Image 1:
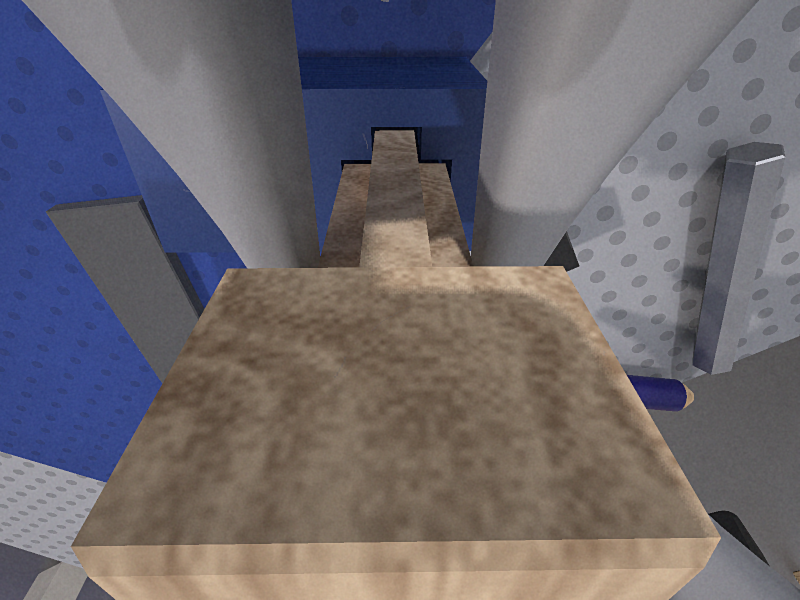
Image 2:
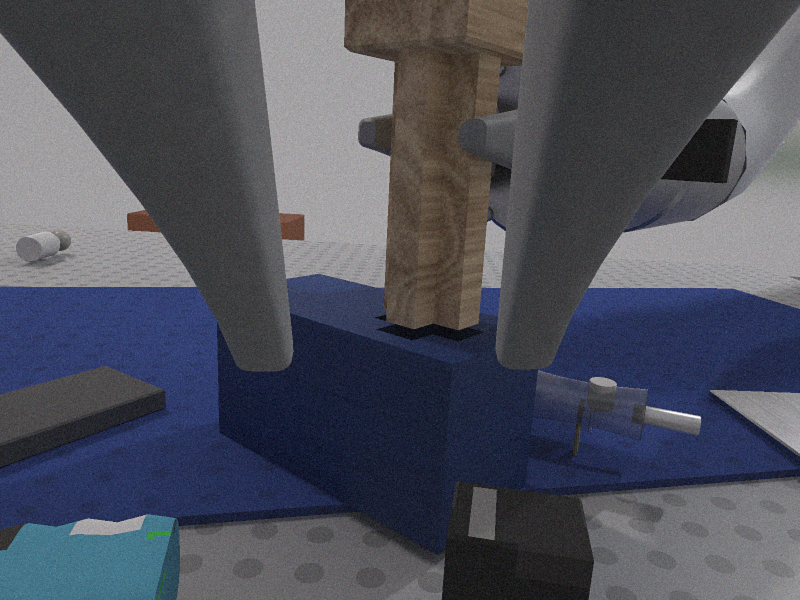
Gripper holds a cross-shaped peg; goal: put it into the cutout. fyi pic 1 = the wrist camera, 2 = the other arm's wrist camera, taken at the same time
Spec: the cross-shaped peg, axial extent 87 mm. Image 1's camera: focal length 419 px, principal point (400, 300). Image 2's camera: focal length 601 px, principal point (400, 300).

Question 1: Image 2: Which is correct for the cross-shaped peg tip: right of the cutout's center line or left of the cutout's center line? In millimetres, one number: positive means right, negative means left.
0

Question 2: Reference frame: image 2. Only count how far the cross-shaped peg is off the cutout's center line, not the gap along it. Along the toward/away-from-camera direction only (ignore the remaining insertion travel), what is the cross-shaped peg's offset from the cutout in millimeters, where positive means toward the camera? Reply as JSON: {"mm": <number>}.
{"mm": -1}

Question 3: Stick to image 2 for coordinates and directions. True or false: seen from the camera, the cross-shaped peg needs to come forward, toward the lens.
True
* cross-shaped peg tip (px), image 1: (394, 181)
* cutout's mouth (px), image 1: (396, 183)
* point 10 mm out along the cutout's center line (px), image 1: (396, 200)
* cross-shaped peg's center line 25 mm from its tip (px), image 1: (395, 233)
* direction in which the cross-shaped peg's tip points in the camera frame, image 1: [-0.01, -0.61, 0.79]
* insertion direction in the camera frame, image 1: [-0.01, -0.61, 0.79]
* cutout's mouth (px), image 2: (427, 324)
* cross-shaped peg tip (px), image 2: (429, 316)
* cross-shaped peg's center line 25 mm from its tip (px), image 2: (436, 216)
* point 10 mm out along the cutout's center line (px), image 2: (430, 285)
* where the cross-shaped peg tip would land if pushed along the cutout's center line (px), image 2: (429, 323)
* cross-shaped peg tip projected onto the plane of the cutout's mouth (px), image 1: (394, 178)
